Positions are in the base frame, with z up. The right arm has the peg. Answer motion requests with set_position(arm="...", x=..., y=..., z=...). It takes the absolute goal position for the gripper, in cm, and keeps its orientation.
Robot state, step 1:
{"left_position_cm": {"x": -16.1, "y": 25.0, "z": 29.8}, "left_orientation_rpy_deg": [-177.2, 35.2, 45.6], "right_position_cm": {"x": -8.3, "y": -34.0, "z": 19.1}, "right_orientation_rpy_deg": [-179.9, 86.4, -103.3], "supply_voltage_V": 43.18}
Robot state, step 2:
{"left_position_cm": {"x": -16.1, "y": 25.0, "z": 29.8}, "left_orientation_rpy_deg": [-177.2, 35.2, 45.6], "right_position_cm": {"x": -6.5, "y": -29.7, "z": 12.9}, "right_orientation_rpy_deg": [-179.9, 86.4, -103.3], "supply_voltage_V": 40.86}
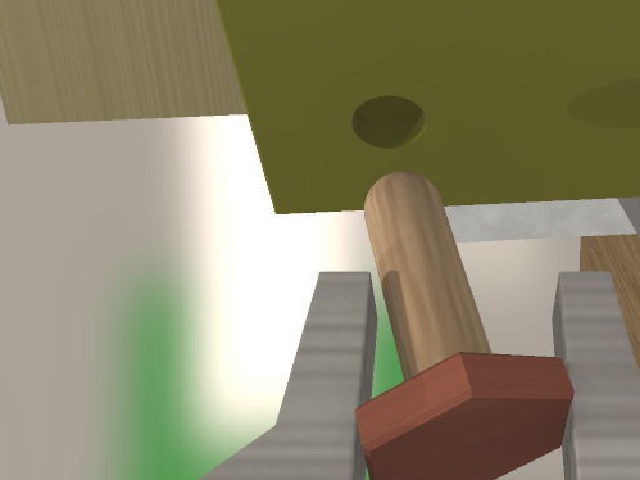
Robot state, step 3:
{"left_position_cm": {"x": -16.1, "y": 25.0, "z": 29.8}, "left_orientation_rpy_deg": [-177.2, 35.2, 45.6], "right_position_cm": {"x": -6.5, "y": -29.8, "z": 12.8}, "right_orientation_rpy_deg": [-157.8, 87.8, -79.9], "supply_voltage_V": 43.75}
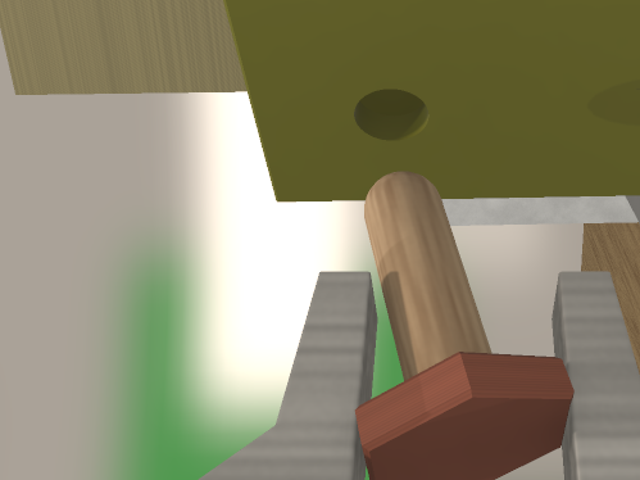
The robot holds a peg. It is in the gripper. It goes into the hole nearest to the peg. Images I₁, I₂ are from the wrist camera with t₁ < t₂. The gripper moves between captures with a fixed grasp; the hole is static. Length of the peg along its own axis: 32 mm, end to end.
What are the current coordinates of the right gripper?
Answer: {"x": -6.5, "y": -29.8, "z": 12.8}

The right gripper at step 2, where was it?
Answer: {"x": -6.5, "y": -29.7, "z": 12.9}
